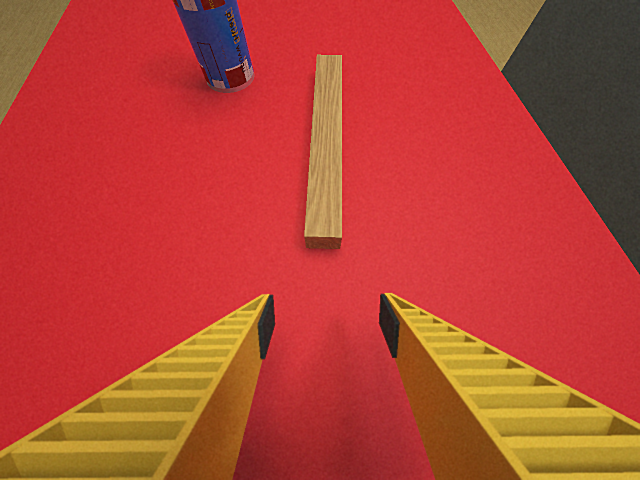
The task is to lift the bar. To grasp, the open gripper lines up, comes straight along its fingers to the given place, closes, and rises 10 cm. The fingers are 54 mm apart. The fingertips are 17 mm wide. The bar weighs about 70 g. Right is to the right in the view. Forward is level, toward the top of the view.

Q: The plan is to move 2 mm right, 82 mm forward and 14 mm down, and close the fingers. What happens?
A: The fingers miss it, and close on air.

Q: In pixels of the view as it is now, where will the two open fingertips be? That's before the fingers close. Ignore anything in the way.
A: (289, 193) and (366, 192)

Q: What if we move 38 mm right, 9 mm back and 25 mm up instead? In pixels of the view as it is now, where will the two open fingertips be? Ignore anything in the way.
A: (354, 320) and (486, 319)
